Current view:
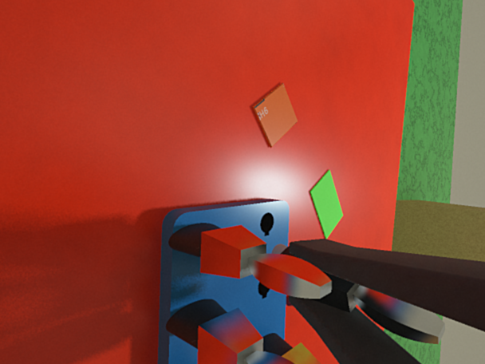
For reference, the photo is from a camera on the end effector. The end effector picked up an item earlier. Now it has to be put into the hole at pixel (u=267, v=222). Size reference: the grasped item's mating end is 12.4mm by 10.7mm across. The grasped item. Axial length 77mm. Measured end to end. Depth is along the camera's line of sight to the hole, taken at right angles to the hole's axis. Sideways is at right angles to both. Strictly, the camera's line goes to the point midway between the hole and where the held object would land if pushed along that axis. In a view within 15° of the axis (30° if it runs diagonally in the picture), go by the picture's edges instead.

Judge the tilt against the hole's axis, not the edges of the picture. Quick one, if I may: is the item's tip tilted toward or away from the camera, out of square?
Away
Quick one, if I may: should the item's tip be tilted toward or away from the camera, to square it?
Toward
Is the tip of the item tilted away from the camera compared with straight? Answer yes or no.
yes
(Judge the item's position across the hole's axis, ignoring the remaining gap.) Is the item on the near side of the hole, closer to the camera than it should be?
Yes
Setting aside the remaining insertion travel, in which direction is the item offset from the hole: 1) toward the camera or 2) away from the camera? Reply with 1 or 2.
1
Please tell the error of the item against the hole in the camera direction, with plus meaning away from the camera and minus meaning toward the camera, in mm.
-2 mm
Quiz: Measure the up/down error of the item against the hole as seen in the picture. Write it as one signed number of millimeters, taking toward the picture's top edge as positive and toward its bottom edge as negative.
-14 mm
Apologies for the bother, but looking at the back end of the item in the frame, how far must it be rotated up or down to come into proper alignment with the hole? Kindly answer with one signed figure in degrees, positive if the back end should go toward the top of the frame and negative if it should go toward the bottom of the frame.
+5.0°
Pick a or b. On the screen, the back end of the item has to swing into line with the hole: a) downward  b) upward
b
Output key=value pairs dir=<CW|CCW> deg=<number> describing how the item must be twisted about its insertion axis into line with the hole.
dir=CW deg=24.5
